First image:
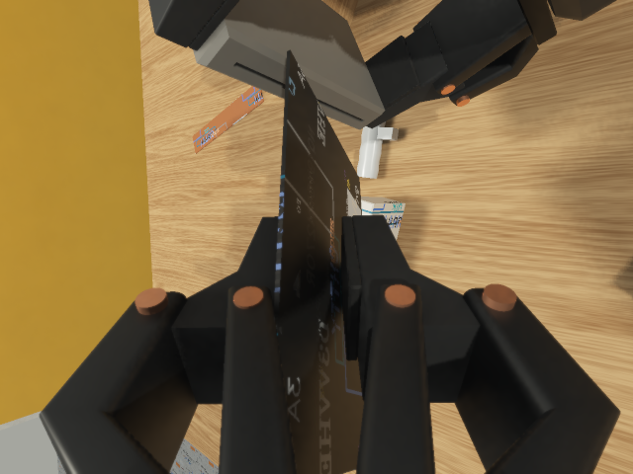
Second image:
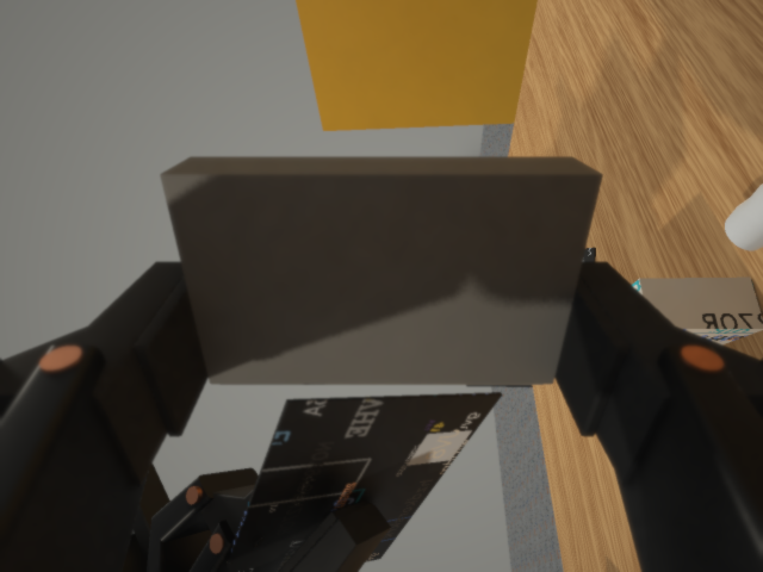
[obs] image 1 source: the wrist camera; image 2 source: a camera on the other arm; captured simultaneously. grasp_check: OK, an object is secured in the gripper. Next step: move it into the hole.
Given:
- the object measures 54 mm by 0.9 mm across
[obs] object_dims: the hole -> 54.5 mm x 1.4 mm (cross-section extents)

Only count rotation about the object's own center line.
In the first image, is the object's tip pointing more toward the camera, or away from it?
away
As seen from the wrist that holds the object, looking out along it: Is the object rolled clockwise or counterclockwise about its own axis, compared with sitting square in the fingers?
counterclockwise
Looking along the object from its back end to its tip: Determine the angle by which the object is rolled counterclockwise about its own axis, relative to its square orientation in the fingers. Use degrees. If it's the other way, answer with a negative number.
22
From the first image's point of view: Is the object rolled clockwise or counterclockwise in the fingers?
counterclockwise
